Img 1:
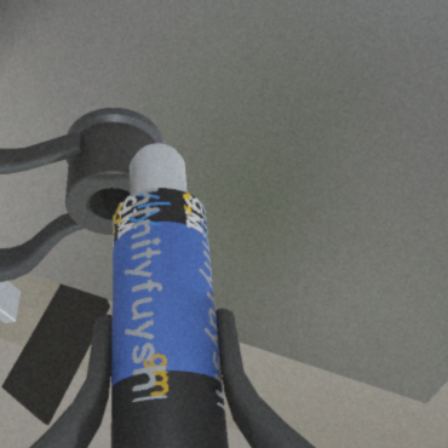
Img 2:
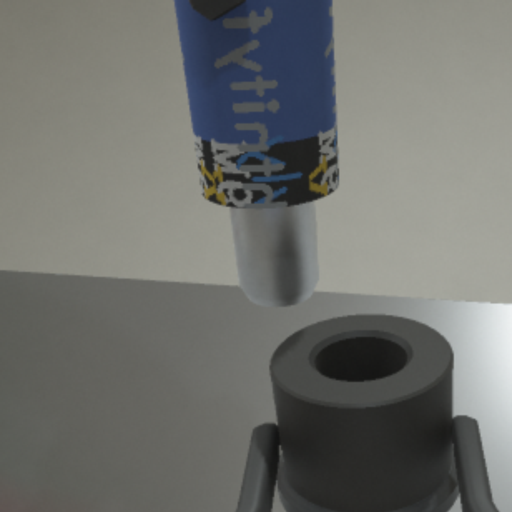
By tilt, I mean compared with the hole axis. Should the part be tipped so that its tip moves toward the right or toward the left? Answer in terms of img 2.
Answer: Its tip should move toward the right.
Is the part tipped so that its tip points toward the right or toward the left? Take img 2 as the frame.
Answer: Its tip points toward the left.
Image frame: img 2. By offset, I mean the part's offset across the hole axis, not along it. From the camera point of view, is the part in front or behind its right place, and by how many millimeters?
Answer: Behind, 19.4 mm
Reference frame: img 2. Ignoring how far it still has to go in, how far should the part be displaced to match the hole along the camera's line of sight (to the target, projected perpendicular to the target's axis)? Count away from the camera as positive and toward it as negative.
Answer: -19.4 mm
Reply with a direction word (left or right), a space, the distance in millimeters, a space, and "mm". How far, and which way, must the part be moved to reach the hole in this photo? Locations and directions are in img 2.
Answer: right 11.3 mm
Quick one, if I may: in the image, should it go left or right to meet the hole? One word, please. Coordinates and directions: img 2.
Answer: right
